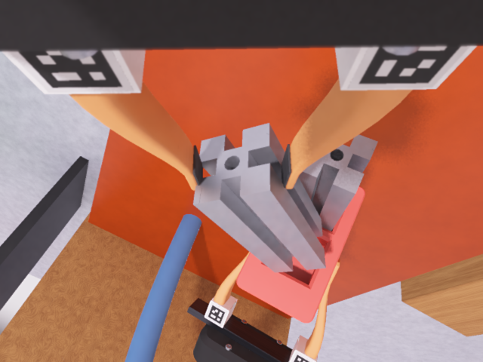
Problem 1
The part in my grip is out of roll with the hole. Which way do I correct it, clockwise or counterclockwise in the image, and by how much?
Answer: Clockwise, by 29°.
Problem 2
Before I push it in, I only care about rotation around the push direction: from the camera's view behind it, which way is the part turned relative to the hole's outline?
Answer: Counterclockwise
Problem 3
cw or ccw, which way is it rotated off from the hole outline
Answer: ccw
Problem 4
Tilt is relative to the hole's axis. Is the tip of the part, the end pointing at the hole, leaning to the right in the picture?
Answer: Yes
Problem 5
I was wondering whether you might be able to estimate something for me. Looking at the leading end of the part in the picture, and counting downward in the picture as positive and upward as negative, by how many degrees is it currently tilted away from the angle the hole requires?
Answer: +10°
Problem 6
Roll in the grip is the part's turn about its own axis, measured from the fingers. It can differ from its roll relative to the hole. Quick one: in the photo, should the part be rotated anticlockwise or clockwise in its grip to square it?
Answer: It should be rotated anticlockwise in its grip.
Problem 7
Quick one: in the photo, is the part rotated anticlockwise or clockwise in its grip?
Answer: It's rotated clockwise in its grip.
